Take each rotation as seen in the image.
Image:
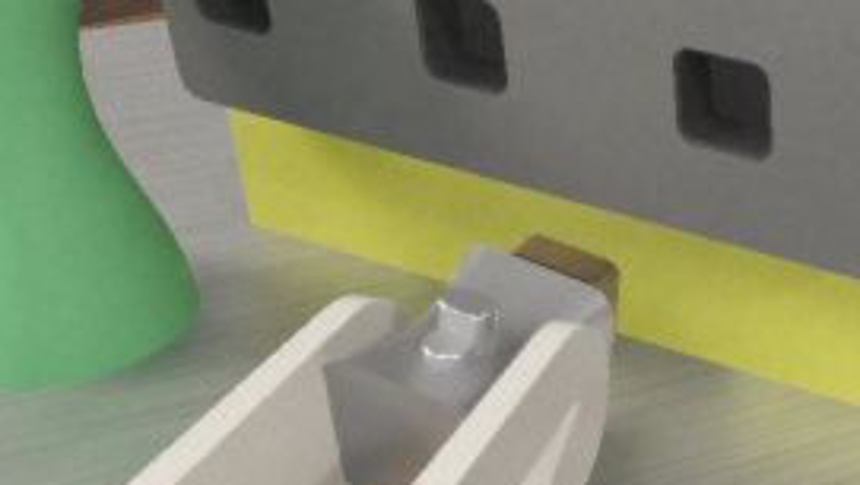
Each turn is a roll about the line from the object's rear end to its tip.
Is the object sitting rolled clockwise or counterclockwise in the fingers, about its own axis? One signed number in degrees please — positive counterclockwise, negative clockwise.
-9

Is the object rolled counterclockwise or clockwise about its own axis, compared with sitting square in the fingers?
clockwise
